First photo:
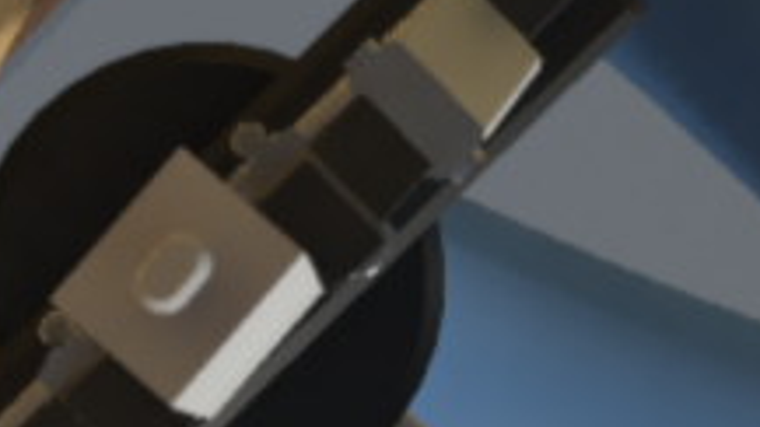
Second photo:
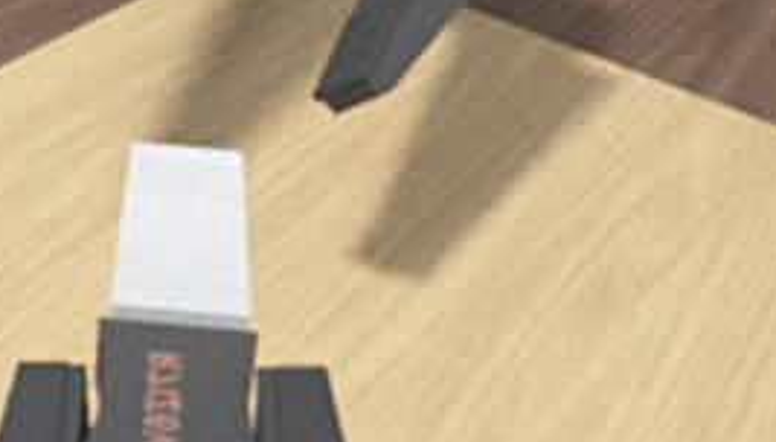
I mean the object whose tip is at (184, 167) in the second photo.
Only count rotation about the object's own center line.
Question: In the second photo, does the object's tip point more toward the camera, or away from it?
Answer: Away
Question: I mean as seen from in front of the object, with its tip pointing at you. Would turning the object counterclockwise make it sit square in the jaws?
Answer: No
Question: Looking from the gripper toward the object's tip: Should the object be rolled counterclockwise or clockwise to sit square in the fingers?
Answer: Counterclockwise
